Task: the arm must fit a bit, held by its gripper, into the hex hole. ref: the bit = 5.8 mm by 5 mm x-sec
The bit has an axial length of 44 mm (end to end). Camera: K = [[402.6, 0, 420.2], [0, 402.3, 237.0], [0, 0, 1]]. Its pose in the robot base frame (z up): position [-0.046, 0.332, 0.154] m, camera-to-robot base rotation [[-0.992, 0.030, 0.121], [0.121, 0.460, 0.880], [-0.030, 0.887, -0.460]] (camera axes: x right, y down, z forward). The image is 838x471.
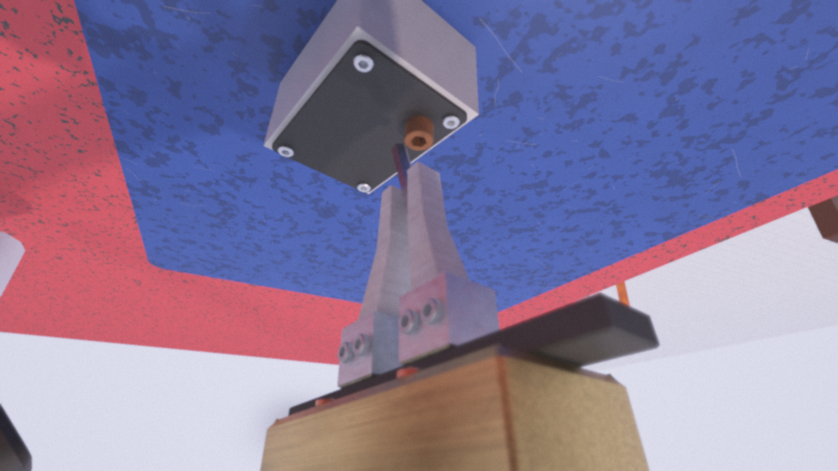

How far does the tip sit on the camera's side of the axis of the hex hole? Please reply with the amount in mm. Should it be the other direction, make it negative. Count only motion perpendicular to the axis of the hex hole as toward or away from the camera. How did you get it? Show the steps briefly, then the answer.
Tip at (398, 148), hex hole at (418, 141)
Gap along the axis ≈ 8.1 mm
Pushed straight in, it lands at (400, 131)
Its miss has a component of 8.9 px closer to the camera
Scale that way ≈ 1.78 px/mm
Offset = 8.9 / 1.78 = 5.0 mm
Answer: +5.0
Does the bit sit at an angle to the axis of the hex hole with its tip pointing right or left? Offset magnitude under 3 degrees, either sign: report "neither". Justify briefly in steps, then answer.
Tip at (398, 148)
10 mm back along its center line: (403, 165)
If it were straight, that would be at (397, 170)
The difference has a component of 6.0 px right
At about 2.83 px/mm, that's 6.0 / 2.83 = 2.1 mm
Its tail end leans asin(2.1 / 10) = 12° that way, so its tip points left
Answer: Left
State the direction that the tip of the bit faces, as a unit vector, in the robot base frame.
[0.25, 0.20, -0.95]
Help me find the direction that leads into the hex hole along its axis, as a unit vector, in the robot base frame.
[0.00, 0.00, -1.00]
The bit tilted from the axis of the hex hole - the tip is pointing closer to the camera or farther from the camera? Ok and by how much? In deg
Farther, 14 degrees
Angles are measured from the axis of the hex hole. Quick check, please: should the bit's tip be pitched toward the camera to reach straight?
Yes
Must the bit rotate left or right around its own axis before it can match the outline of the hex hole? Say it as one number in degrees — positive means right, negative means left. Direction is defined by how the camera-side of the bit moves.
+2
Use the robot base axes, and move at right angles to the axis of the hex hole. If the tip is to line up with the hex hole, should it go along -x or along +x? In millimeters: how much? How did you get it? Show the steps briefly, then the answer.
Move right ≈ 7.3 mm, along [-0.98, 0.18, 0.00]
Move farther from the camera ≈ 5.0 mm, along [0.18, 0.98, 0.00]
x: 7.3 × -0.98 + 5.0 × 0.18 = -6.3 mm
Answer: -x, 6.3 mm
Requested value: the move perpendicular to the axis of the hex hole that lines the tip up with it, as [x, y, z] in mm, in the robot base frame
[-6.3, 6.2, 0.0]
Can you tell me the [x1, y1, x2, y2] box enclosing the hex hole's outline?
[410, 136, 426, 146]
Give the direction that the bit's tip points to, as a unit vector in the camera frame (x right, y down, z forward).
[-0.20, -0.74, 0.64]
